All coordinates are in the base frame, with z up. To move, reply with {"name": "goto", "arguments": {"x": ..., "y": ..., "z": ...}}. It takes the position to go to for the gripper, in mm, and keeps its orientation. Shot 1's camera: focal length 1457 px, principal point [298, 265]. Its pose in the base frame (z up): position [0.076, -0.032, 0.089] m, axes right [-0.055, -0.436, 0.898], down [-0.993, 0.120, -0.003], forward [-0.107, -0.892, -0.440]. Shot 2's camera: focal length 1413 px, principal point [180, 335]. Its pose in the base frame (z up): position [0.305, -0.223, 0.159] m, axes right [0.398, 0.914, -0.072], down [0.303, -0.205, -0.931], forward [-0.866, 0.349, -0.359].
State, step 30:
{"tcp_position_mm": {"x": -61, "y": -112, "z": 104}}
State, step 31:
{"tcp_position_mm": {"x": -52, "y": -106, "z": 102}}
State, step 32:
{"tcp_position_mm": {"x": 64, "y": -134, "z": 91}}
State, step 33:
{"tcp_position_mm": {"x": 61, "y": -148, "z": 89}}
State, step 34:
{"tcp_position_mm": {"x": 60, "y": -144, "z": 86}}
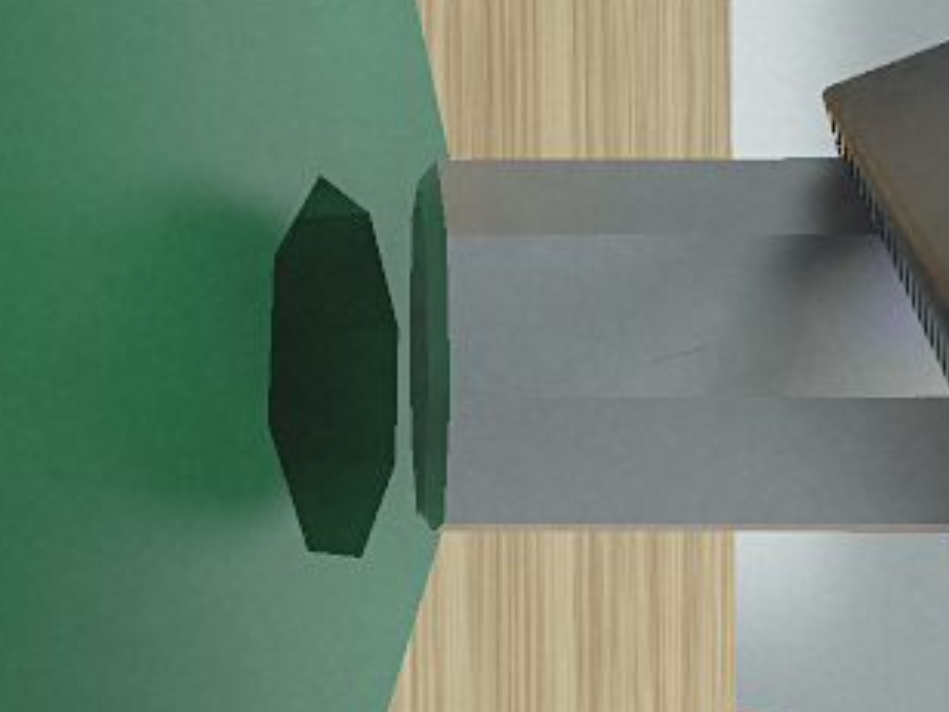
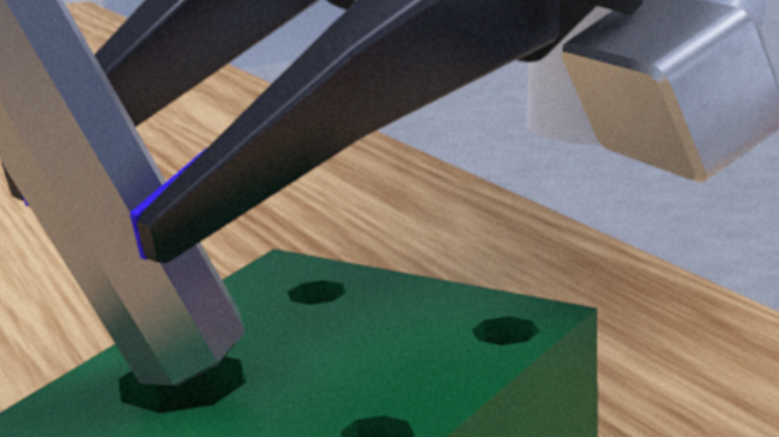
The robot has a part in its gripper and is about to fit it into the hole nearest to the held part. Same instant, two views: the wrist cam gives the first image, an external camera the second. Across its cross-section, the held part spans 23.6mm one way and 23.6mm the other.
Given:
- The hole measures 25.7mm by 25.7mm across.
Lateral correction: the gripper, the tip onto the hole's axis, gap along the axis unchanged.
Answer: {"name": "goto", "arguments": {"x": 58, "y": -147, "z": 86}}
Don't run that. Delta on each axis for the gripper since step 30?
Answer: {"x": 121, "y": -32, "z": -18}
